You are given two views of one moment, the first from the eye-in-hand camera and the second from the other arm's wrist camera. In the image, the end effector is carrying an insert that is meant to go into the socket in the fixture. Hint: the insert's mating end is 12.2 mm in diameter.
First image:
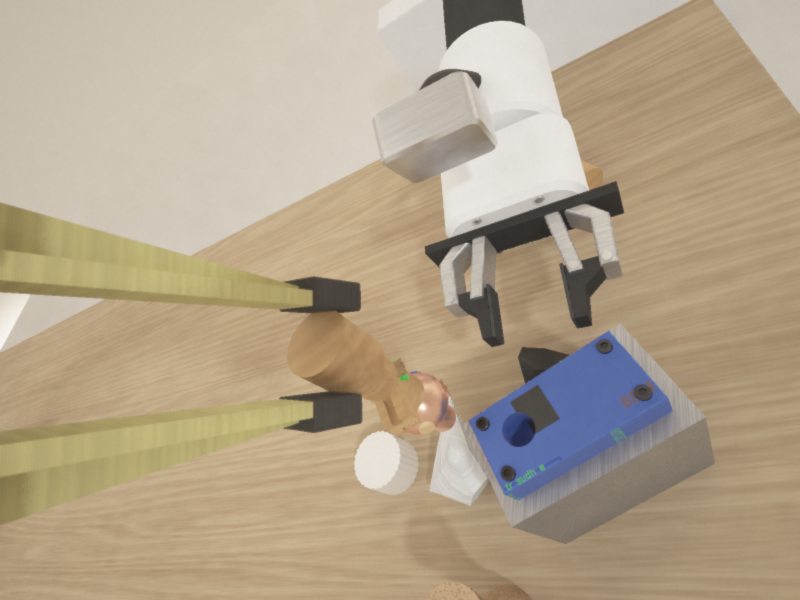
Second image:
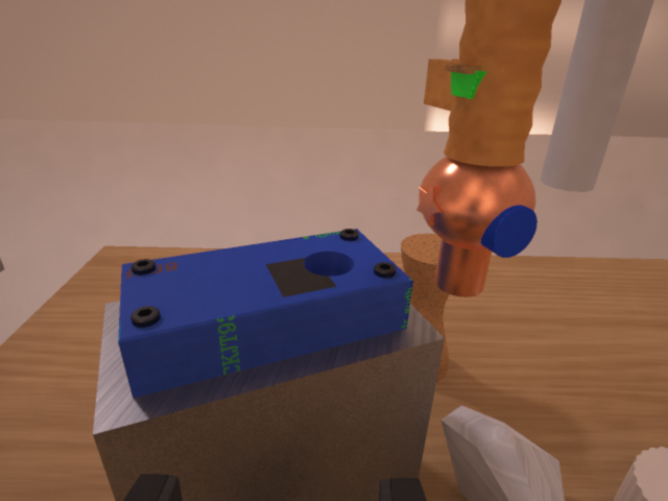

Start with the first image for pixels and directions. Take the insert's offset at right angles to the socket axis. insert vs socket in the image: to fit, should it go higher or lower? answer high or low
low
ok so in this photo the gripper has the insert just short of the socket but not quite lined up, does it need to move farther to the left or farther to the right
farther to the right
